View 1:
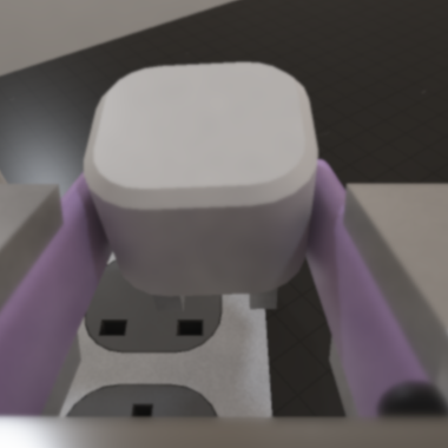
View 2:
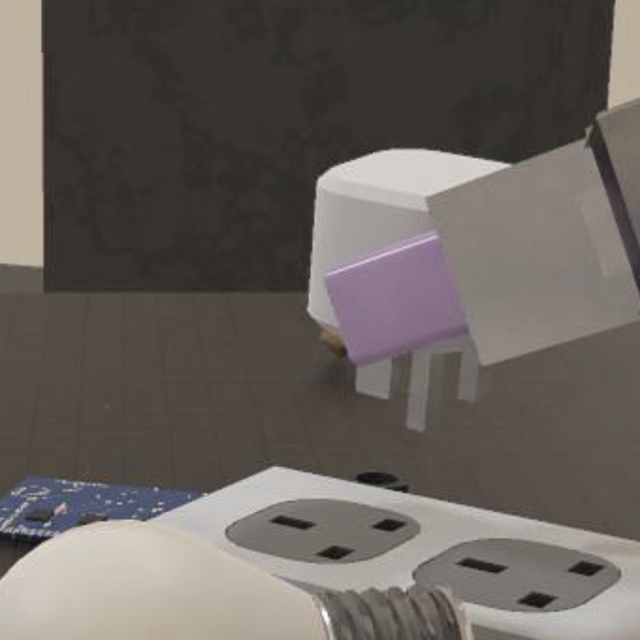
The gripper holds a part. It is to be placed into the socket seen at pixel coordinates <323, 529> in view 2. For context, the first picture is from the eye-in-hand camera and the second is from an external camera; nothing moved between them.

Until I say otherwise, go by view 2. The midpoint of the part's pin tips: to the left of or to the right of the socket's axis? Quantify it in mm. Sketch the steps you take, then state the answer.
Tip at (407, 402), socket at (323, 529)
Gap along the axis ≈ 24.9 mm
Pushed straight in, it lands at (402, 514)
Its miss has a component of 78.6 px to the right
Scale that way ≈ 4.79 px/mm
Offset = 78.6 / 4.79 = 16.4 mm
=> right, 16.4 mm
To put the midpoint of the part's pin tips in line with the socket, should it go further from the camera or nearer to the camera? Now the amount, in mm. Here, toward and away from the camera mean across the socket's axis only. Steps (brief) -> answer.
View 2: tip at (407, 402), socket at (323, 529)
View 1: tip at (216, 270), socket at (154, 299)
Let g be the gap along the axis, d the offset away from view 2's camera, and s the offset to the right in view 2
s ≈ 16.4 mm
In view 2 it looks 27.5 mm out along the axis: 0.95 g + 0.32 d - 0.01 s = 27.5
In view 1 it looks 16.5 mm across the axis (right is positive): 0.96 d + 0.28 s = 16.5
Solving: g = 24.9 mm, d = 12.4 mm
=> nearer, 12.4 mm
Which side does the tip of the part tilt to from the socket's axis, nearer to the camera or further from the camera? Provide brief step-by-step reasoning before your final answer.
If it were straight, the part would be seen about 75° from end-on
It's seen about 70° from end-on
Its rear end leans 75 - 70 = 5° nearer to the camera, so its tip points further from the camera
=> further
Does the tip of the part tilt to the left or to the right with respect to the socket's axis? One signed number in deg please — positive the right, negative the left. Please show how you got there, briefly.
Tip at (407, 402)
30 mm back along its center line: (420, 264)
If it were straight, that would be at (414, 261)
The difference has a component of 6.0 px to the right
At about 4.95 px/mm, that's 6.0 / 4.95 = 1.2 mm
Its rear end leans asin(1.2 / 30) = 2° that way, so its tip points to the left
=> -2
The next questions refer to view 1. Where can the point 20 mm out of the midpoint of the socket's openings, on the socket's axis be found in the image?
(147, 257)
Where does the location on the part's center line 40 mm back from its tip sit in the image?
(203, 156)
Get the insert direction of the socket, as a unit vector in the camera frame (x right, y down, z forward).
[0.00, 0.70, 0.72]
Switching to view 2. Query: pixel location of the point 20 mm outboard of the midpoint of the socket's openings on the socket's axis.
(326, 437)
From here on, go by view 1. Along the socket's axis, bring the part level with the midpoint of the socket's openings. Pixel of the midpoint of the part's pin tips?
(217, 323)
